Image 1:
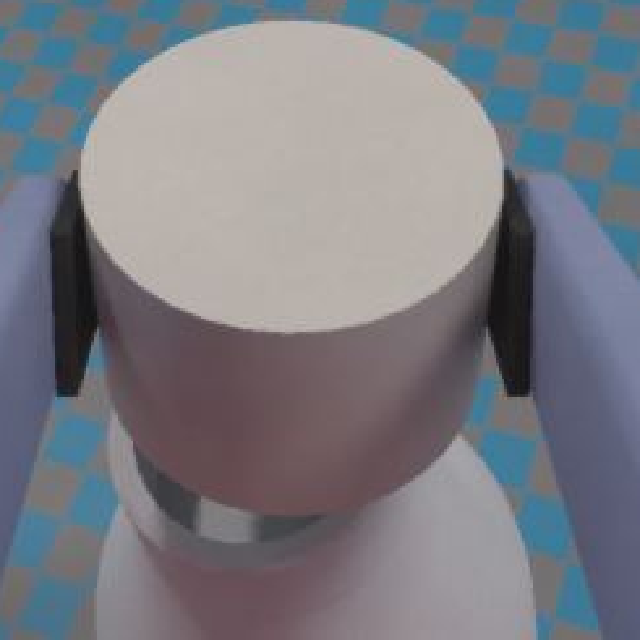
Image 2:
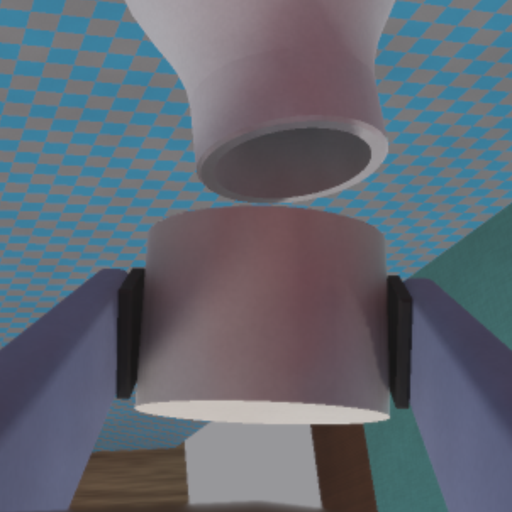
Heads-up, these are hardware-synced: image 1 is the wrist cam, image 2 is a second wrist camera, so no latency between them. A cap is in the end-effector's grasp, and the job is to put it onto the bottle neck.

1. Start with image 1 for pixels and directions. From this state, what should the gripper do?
Swing the cap's tail end 9.7° left and 4.2° closer to the camera, pivoting on its leading end. Move the cap 6 mm left. Then slide it straight on.
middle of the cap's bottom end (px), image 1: (291, 344)
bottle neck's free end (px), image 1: (253, 421)
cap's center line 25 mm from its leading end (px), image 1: (291, 177)
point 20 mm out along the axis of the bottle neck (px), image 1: (220, 324)
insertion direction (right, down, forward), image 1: [0.16, 0.71, 0.69]
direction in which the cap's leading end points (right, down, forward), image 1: [0.01, 0.79, 0.61]
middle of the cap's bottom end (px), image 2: (266, 238)
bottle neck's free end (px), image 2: (293, 165)
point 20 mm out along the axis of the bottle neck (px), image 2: (309, 278)
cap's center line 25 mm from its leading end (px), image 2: (262, 396)
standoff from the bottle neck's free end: 12 mm
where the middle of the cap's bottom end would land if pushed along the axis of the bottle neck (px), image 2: (257, 174)
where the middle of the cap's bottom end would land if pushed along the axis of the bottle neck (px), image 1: (307, 401)
